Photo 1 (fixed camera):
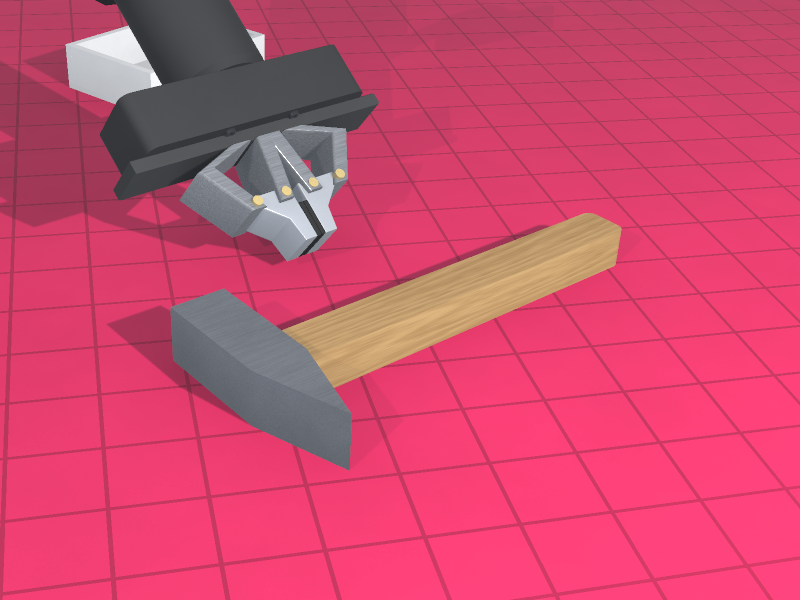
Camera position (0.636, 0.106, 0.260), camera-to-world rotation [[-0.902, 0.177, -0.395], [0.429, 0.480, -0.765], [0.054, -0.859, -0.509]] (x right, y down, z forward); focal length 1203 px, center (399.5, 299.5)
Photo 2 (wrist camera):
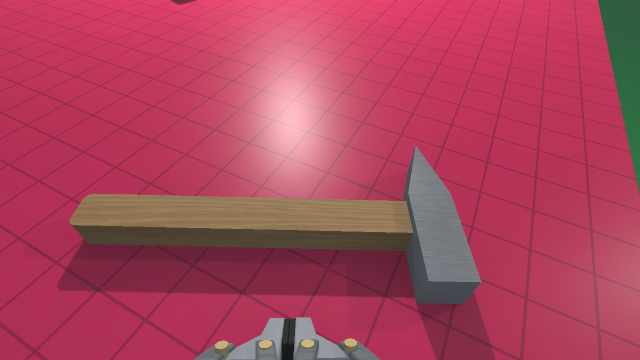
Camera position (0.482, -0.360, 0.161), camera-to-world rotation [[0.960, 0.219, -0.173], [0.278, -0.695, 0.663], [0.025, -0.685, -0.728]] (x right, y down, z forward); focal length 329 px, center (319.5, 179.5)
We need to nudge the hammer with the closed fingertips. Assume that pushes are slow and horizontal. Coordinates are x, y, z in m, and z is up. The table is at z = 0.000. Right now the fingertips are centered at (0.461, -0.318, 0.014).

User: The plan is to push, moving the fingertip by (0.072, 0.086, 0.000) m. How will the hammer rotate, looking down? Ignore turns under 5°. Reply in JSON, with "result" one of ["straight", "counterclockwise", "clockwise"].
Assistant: {"result": "counterclockwise"}
